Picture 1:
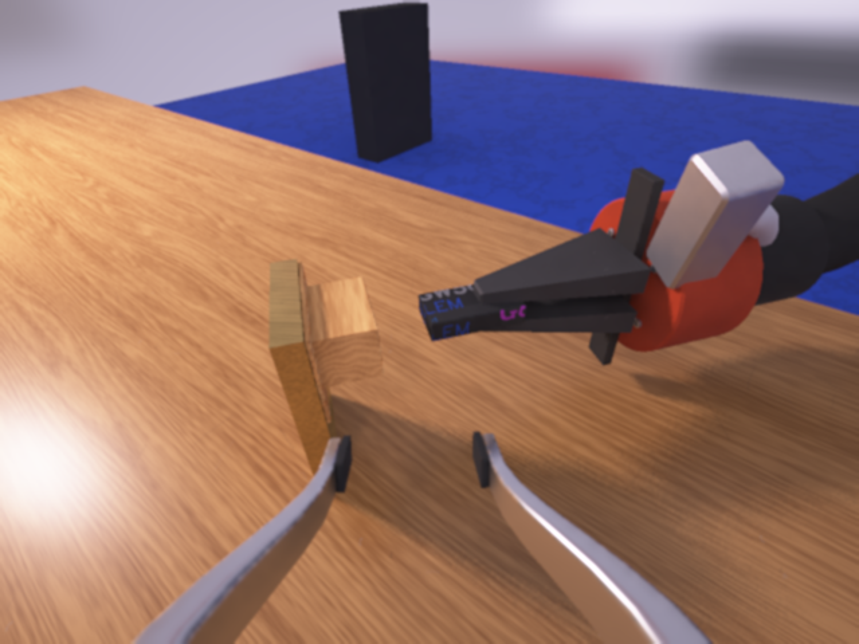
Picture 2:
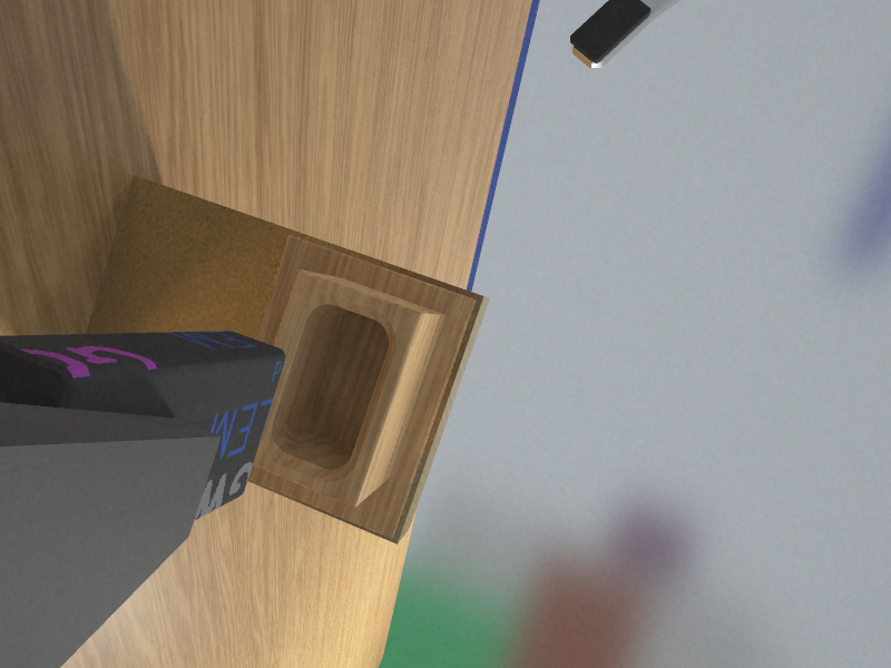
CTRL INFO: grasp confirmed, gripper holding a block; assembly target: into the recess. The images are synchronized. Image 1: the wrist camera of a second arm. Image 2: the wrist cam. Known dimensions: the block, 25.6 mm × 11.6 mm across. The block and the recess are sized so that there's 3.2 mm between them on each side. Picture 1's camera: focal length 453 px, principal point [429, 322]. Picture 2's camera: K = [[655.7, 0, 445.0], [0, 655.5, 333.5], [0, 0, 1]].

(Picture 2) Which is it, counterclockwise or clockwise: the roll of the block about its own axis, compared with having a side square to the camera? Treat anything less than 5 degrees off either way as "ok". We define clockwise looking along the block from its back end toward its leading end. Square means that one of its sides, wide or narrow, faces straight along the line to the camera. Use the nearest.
Clockwise
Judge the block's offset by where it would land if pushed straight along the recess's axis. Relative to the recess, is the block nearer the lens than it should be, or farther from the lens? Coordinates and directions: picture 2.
Farther
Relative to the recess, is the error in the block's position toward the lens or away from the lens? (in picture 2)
Away from the lens
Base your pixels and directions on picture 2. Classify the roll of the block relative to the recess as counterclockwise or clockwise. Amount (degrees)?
1 degree counterclockwise
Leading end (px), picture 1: [424, 317]
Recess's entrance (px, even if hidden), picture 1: [373, 324]
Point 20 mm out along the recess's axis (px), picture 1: [415, 316]
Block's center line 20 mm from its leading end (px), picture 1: [463, 309]
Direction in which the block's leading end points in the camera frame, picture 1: [-0.97, 0.19, -0.18]
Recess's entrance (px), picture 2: [325, 387]
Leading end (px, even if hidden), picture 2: [234, 413]
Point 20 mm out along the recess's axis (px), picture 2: [283, 399]
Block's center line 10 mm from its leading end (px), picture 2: [201, 422]
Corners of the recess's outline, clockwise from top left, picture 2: [310, 297], [392, 327], [341, 479], [261, 446]
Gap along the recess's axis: 25.4 mm
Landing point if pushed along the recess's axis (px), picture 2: [297, 396]
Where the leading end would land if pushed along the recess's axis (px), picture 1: [373, 327]
